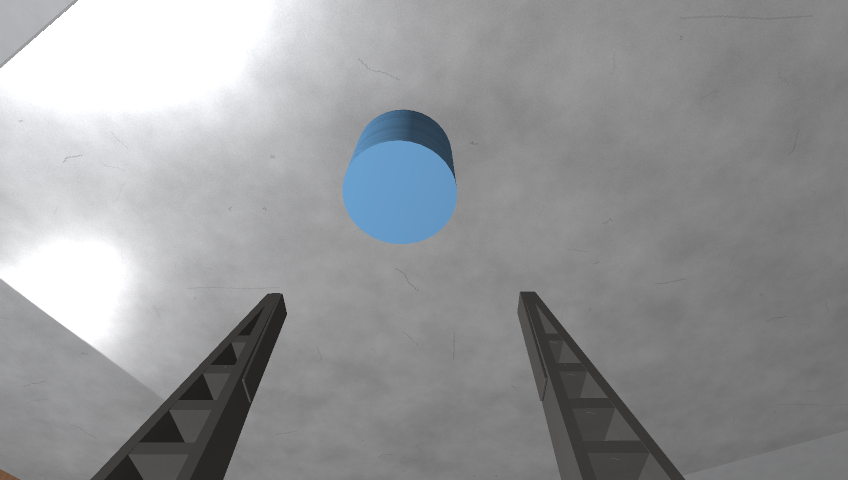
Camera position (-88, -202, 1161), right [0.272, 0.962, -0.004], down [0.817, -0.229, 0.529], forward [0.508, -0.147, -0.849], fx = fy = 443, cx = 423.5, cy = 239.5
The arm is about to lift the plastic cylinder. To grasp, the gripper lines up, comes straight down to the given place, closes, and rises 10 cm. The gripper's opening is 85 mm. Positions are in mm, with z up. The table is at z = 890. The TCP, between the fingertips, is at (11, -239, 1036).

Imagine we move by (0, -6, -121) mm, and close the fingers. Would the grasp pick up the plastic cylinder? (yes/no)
yes

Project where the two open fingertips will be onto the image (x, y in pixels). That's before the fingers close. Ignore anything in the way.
(329, 174) and (471, 172)

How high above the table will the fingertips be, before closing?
24 mm
